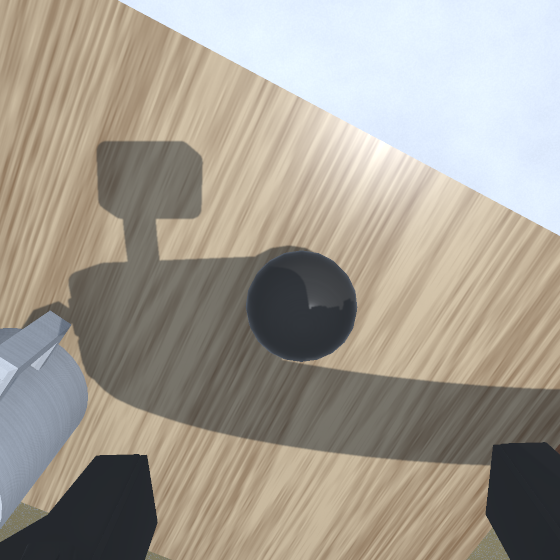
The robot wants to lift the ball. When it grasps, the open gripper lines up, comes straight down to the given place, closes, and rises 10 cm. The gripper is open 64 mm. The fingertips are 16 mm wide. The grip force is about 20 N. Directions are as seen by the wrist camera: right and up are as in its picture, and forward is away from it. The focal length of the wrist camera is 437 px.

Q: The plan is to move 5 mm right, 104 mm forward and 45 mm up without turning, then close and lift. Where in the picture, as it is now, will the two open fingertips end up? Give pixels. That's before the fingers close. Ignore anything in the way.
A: (233, 269) and (382, 263)

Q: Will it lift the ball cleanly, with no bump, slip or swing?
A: No

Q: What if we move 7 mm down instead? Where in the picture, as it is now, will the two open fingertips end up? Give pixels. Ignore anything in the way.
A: (153, 523) and (488, 514)
